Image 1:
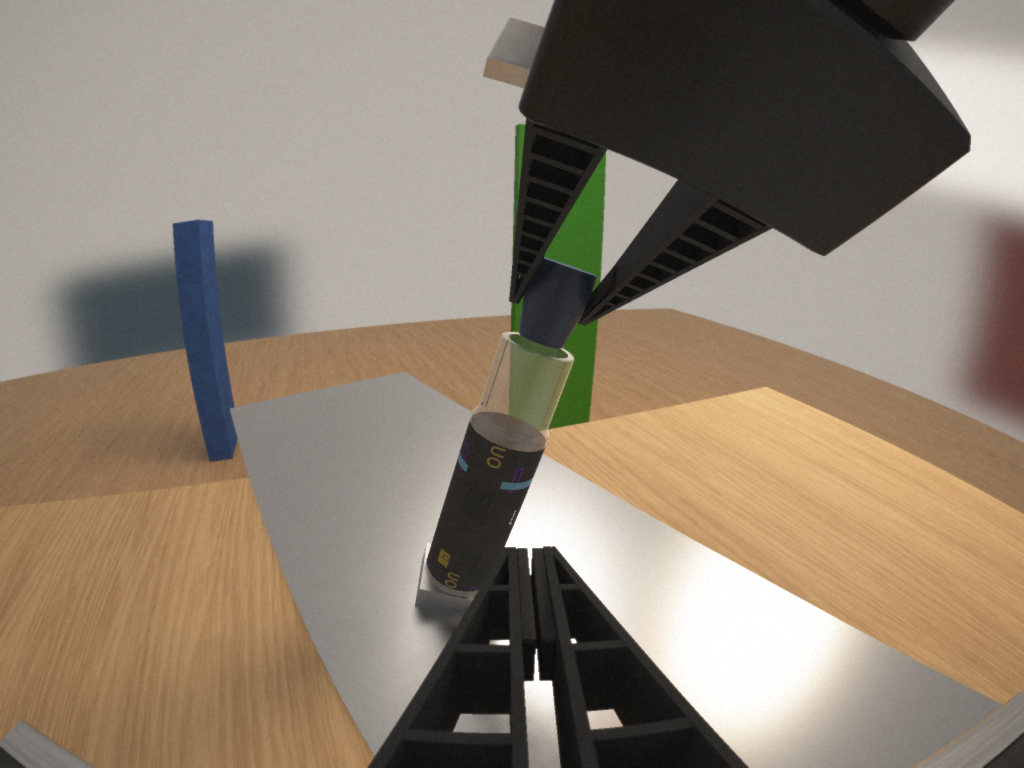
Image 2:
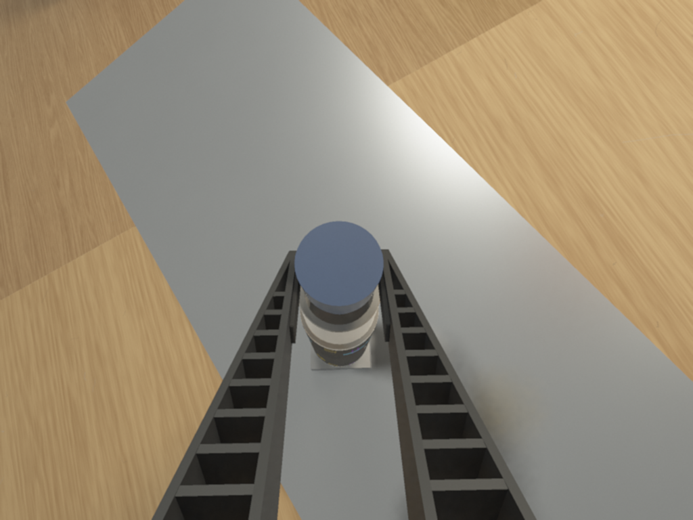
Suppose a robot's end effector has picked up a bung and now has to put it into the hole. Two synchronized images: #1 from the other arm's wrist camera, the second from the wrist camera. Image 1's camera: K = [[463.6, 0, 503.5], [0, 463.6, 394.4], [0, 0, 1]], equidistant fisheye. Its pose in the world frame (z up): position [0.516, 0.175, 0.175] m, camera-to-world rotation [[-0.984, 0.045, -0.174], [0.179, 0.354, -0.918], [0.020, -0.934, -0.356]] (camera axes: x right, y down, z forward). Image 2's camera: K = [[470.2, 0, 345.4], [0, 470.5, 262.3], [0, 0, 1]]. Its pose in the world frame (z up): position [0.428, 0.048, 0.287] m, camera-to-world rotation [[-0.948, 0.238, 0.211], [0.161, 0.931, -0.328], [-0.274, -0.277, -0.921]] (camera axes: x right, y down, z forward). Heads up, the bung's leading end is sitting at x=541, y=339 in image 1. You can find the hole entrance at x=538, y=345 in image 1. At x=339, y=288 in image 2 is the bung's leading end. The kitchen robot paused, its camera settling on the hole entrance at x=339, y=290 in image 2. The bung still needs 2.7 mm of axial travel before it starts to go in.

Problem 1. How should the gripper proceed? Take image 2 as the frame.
It's lined up and straight, so slide it straight in.
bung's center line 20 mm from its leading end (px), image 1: x=557, y=292
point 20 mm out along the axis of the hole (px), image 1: x=554, y=298
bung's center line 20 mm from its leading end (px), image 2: x=339, y=272
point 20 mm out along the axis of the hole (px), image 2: x=338, y=275
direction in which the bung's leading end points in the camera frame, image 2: [-0.01, 0.29, 0.96]
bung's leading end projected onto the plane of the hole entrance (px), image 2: x=339, y=290
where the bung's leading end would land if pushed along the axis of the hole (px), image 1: x=538, y=345
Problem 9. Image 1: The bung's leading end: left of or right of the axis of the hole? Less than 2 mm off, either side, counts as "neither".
neither
